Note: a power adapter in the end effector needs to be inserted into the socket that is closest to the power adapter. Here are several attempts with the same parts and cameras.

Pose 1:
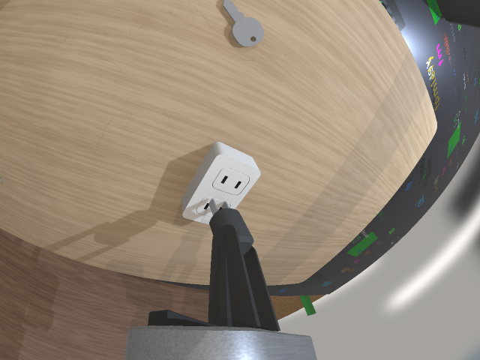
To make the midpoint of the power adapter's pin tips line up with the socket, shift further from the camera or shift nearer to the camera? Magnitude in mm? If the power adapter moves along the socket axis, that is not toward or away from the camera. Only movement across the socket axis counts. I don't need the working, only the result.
7.0 mm further

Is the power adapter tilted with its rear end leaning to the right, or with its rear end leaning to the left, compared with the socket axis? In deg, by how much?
8.0 deg right

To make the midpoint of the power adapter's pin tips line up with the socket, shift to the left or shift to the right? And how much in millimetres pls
4.5 mm left

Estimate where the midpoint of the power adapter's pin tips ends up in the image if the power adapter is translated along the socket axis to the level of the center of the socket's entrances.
(217,201)

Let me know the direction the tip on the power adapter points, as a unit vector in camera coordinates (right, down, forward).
[-0.35, -0.57, 0.74]

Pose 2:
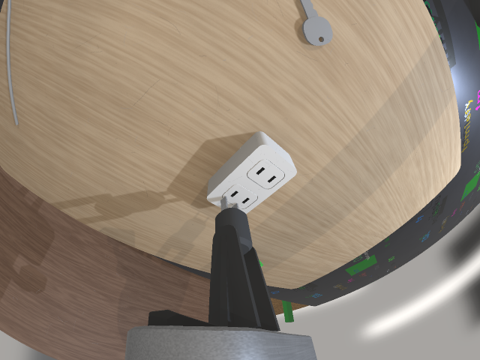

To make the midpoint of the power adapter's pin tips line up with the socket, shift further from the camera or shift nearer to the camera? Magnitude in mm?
4.2 mm nearer

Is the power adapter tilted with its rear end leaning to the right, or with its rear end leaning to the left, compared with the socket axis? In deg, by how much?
3.4 deg right

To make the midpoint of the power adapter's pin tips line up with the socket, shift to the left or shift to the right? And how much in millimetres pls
9.2 mm right

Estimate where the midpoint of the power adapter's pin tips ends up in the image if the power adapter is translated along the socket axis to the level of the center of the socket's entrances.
(229,201)

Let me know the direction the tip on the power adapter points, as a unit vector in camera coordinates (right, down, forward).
[-0.10, -0.58, 0.80]

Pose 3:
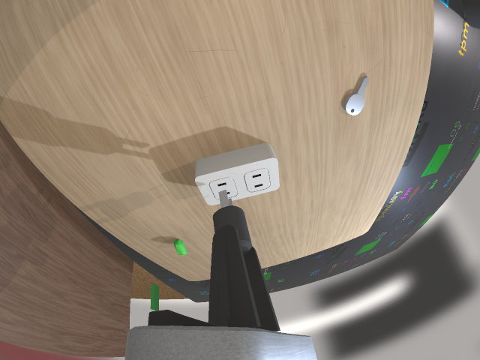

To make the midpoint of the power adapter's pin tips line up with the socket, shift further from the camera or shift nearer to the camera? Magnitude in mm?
4.8 mm further

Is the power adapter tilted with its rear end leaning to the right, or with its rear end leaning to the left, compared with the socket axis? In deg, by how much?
2.2 deg right

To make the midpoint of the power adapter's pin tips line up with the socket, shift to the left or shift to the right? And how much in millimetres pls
0.4 mm left

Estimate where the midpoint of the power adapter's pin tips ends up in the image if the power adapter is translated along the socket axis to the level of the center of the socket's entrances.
(223,185)

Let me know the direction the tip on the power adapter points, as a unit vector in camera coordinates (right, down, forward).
[-0.18, -0.73, 0.66]

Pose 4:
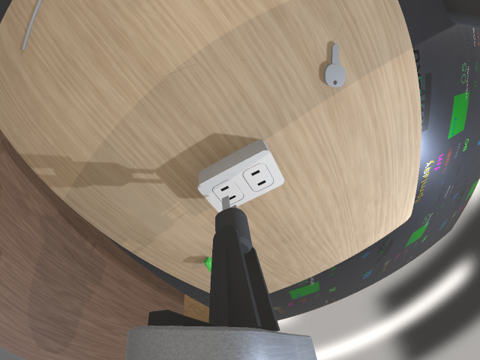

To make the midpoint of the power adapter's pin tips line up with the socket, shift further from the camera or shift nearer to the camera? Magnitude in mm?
0.0 mm

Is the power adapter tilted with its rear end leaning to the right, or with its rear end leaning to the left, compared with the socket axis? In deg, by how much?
0.0 deg

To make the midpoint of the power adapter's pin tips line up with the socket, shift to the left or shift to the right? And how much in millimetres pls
0.0 mm

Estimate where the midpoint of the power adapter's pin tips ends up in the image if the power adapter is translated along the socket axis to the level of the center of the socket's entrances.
(228,193)

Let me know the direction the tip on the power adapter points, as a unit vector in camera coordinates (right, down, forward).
[-0.10, -0.58, 0.80]

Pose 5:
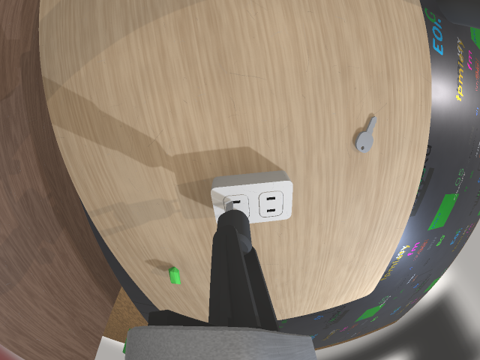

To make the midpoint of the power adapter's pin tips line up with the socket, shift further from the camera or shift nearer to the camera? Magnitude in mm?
0.8 mm further

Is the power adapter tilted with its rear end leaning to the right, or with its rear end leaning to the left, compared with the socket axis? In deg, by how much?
0.0 deg

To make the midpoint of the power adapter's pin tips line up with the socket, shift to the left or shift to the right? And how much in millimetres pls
2.9 mm right

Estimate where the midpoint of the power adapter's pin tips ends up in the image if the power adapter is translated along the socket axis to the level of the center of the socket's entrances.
(233,207)

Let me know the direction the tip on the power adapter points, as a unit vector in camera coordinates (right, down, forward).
[-0.02, -0.44, 0.90]

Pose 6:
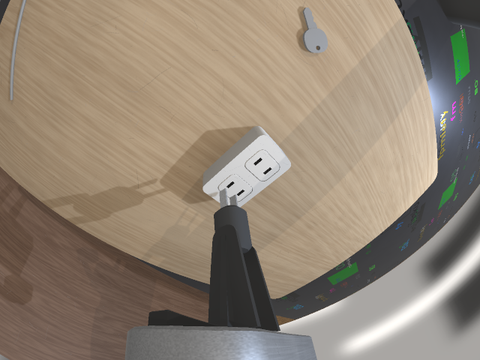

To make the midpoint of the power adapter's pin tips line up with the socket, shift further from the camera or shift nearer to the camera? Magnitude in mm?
3.2 mm further

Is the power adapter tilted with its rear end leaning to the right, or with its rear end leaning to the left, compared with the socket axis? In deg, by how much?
2.0 deg left

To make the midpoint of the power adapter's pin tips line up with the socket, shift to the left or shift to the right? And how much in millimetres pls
6.8 mm right

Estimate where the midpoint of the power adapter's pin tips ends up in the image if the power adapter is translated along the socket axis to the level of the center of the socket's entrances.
(227,187)

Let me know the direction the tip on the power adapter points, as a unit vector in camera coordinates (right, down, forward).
[-0.12, -0.78, 0.62]

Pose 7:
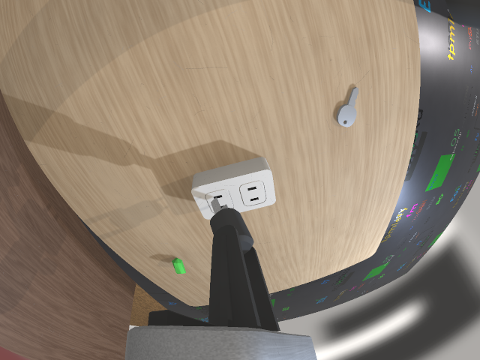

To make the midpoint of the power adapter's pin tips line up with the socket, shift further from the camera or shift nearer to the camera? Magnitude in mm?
5.3 mm further

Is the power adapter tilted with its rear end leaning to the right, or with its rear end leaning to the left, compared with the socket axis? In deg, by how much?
13.1 deg right

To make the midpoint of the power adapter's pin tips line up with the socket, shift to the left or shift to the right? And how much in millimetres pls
1.0 mm right

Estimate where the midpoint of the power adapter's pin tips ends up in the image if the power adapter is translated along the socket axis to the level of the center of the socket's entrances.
(218,197)

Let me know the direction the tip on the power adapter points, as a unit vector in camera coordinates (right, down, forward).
[-0.33, -0.55, 0.77]

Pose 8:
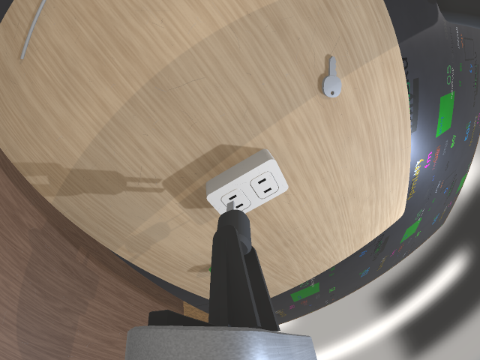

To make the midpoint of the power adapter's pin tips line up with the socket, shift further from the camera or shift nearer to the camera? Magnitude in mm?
3.8 mm further

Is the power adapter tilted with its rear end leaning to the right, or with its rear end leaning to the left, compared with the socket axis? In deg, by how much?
8.5 deg left

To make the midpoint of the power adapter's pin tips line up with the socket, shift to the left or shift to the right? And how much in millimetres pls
2.8 mm right

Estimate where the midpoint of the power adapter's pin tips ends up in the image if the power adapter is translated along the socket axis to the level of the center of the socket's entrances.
(232,199)

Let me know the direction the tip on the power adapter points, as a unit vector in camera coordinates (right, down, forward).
[0.00, -0.45, 0.89]
